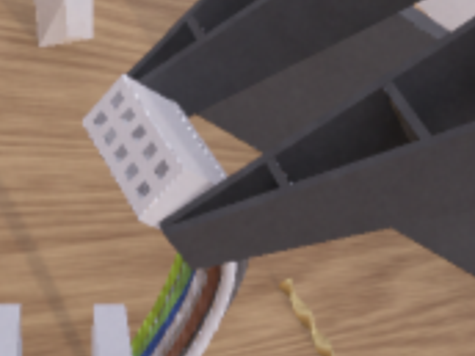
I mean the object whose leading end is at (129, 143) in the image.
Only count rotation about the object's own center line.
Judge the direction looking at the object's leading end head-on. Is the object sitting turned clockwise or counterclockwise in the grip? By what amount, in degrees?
Counterclockwise, 7°

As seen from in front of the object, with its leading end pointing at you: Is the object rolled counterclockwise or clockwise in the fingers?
Counterclockwise

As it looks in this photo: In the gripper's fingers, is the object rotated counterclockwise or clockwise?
Counterclockwise
